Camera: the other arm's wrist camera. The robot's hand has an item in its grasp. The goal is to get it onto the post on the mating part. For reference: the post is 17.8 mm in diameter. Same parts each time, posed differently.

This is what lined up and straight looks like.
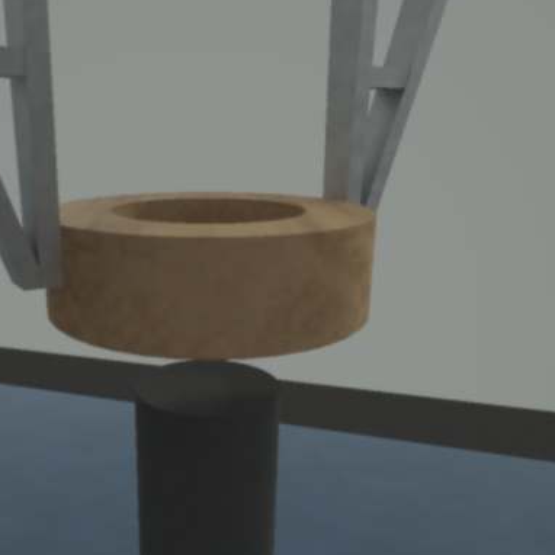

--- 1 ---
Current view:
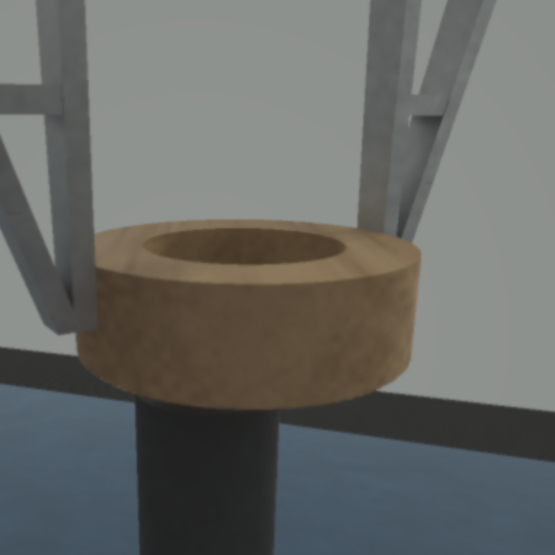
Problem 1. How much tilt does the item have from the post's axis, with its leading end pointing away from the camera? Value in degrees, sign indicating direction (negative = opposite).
0

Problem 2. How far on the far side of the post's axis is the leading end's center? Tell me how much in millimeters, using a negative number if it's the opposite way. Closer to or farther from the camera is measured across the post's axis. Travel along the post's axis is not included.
-3.6

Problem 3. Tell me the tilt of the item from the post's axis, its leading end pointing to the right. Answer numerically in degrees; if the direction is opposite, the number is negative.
0
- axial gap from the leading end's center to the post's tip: 6.6 mm

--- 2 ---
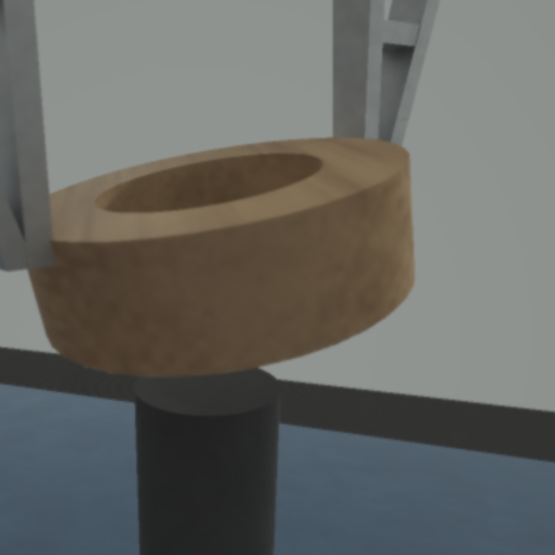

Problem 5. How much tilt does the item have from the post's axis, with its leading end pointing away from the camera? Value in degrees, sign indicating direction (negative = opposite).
6

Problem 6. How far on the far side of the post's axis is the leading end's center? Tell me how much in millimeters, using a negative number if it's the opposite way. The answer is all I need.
-9.3

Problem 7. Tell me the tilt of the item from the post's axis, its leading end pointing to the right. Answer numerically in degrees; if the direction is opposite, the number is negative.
10
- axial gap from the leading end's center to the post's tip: 14.2 mm

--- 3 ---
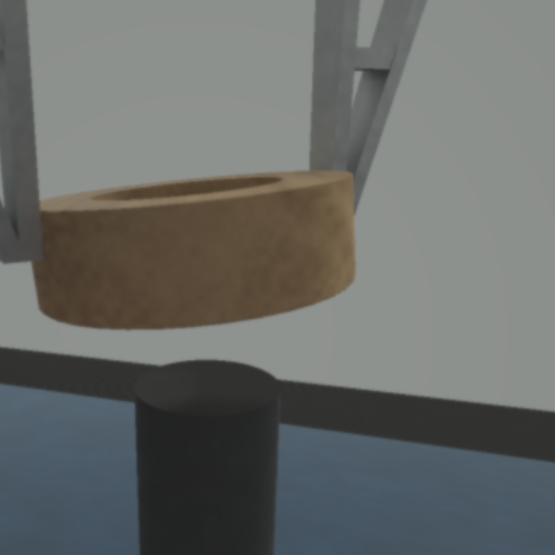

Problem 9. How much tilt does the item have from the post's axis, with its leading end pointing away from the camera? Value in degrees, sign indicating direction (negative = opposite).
-2

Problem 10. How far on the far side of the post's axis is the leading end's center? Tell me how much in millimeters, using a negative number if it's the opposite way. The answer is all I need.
1.4

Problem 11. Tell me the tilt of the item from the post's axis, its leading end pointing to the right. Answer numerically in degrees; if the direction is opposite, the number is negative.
6
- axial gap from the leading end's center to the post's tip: 12.0 mm

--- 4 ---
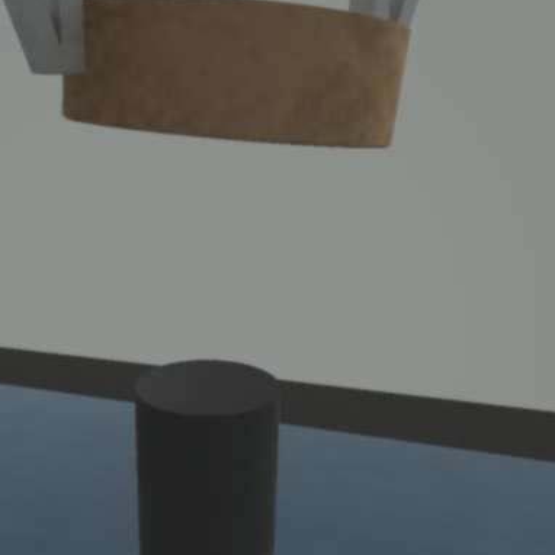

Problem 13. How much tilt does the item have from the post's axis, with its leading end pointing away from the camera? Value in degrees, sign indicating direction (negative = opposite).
2

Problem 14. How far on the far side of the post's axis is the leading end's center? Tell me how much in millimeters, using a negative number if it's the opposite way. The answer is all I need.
4.3

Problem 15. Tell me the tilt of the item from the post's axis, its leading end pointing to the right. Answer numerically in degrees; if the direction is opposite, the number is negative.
-5
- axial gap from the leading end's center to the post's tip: 29.6 mm

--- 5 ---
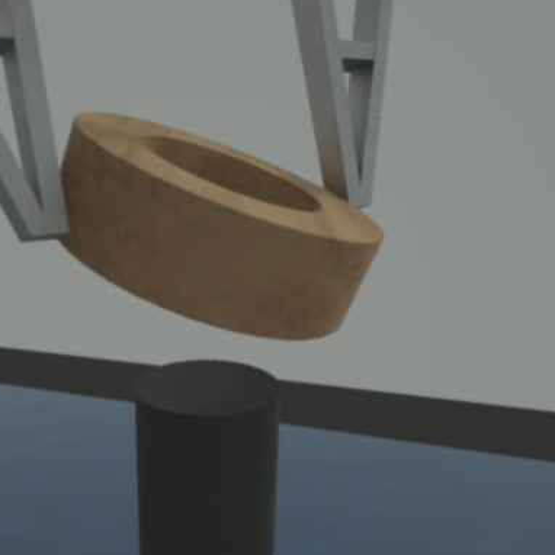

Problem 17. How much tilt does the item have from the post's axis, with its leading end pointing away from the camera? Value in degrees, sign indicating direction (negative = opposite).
7

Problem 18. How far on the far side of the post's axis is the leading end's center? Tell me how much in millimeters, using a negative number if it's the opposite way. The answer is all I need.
3.5

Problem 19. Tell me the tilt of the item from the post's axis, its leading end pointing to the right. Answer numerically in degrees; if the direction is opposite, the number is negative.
-20
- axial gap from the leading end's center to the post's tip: 14.5 mm

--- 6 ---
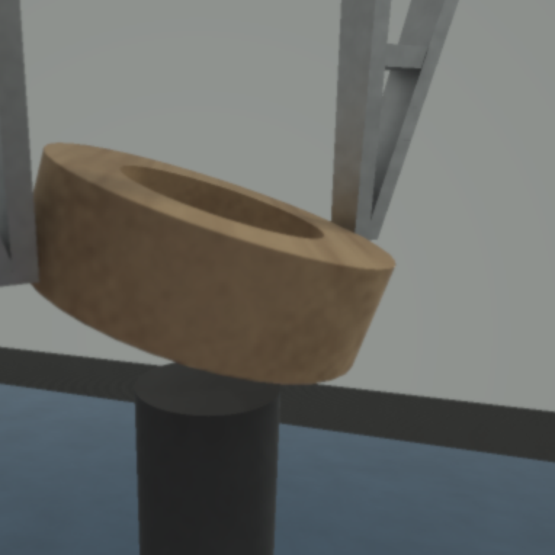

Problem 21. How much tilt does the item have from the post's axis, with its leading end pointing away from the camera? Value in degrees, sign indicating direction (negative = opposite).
2

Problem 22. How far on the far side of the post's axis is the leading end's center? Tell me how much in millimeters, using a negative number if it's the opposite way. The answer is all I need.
-5.8

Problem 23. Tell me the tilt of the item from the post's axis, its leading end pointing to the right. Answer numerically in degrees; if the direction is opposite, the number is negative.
-18
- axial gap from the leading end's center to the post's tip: 12.1 mm

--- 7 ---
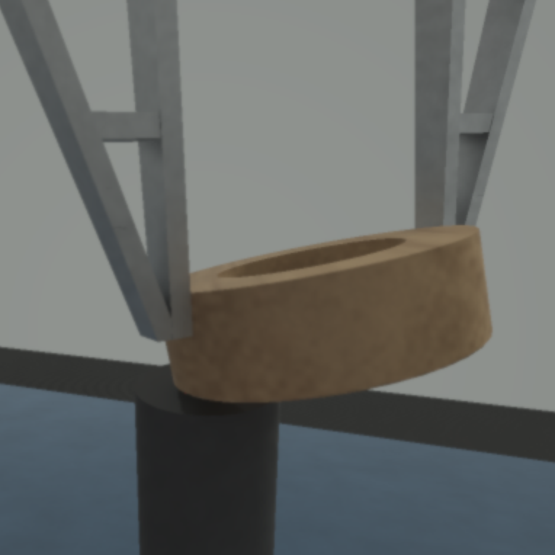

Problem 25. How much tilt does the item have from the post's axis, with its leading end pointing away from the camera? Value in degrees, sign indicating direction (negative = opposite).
-7

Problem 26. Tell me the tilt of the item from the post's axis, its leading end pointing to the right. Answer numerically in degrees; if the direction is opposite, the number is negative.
12
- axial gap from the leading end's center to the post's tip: 4.5 mm
